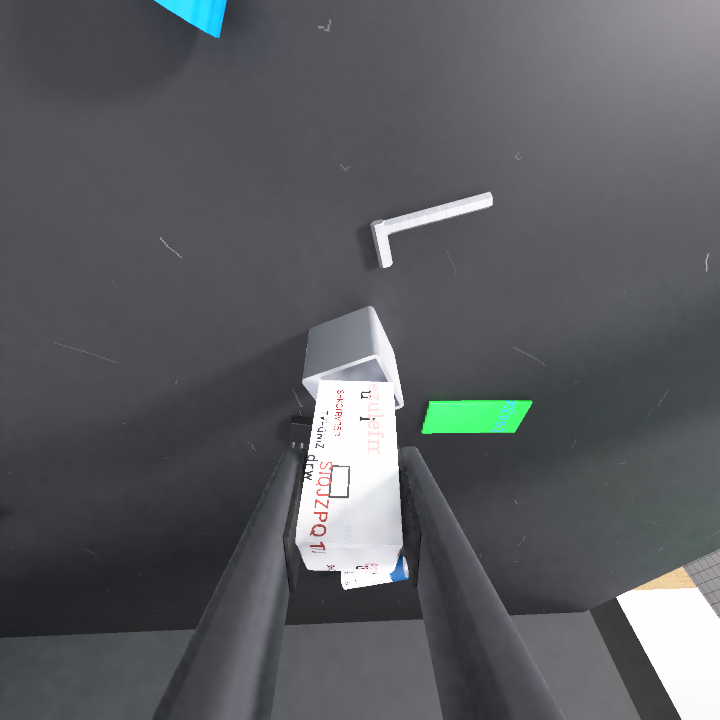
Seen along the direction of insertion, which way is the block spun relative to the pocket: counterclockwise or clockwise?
It's spun clockwise.
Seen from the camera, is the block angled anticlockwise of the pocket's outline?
No
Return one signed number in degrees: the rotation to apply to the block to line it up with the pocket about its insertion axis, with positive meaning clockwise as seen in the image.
-23
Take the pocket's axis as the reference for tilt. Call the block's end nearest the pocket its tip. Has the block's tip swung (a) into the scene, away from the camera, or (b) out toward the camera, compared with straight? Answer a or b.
b
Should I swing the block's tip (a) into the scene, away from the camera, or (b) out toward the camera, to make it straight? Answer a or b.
a
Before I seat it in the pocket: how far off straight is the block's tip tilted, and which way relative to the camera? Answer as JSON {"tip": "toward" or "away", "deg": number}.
{"tip": "toward", "deg": 4}
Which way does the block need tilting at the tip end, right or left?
Left
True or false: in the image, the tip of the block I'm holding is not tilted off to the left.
True
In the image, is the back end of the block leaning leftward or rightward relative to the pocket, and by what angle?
Leftward, 4°
